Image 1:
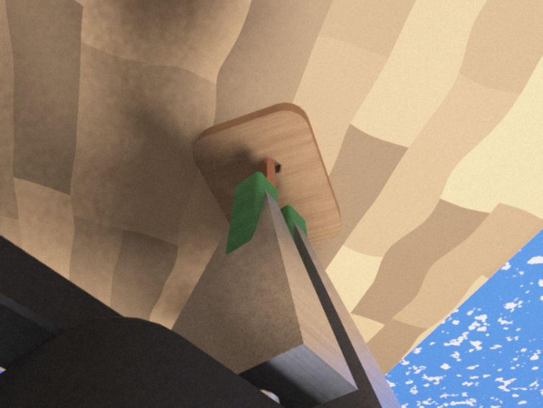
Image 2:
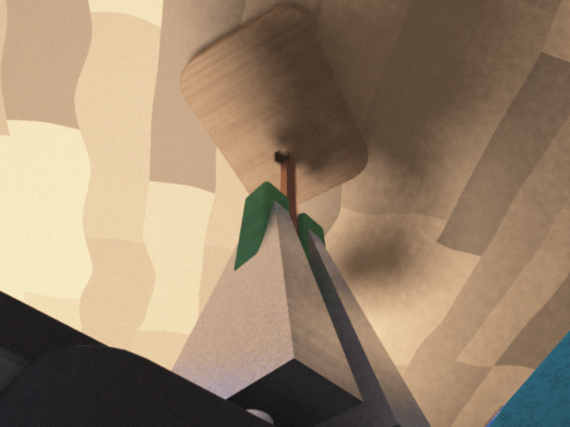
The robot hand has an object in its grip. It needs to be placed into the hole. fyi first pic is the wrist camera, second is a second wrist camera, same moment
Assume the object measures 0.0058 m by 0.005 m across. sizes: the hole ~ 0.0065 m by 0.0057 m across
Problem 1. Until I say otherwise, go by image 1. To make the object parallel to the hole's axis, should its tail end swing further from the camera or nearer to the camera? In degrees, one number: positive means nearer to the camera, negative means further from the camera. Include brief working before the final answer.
If it were straight, the object would be seen about 30° from end-on
It's seen about 28° from end-on
Its tail end leans 30 - 28 = 2° nearer to the camera, so its tip points further from the camera
Answer: -2
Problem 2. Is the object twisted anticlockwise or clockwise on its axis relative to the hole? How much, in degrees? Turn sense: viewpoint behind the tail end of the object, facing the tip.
anticlockwise, 17°
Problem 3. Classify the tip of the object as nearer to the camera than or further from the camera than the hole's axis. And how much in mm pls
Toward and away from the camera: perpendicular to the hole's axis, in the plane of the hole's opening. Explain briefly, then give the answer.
Image 1: tip at [268, 163], hole at [272, 168]
Image 2: tip at [288, 165], hole at [282, 157]
Let g be the gap along the axis, d the offset away from image 1's camera, and s the offset to the right in image 1
s ≈ -2.0 mm
In image 1 it looks -1.7 mm out along the axis: 0.51 g + 0.86 d + 0.01 s = -1.7
In image 2 it looks 3.3 mm out along the axis: 0.4 g - 0.91 d - 0.1 s = 3.3
Solving: g = 1.4 mm, d = -2.8 mm
Answer: nearer, 2.8 mm
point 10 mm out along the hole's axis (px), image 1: [271, 181]
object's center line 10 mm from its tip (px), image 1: [268, 176]
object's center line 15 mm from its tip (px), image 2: [288, 186]
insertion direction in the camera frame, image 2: [-0.06, -0.52, 0.85]
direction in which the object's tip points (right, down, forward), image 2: [0.00, -0.55, 0.83]
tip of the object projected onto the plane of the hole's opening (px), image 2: [288, 164]
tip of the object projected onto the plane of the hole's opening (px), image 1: [268, 161]
